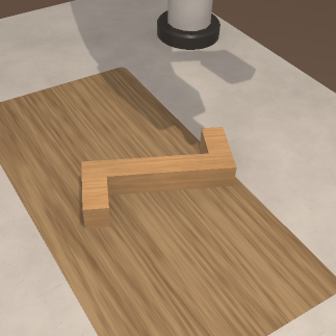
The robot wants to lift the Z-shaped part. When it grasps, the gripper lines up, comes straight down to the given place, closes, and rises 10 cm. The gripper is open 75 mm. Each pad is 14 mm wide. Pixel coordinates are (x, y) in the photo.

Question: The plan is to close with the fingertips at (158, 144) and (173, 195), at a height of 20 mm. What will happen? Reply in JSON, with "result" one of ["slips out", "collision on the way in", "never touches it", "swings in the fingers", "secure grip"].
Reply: {"result": "secure grip"}
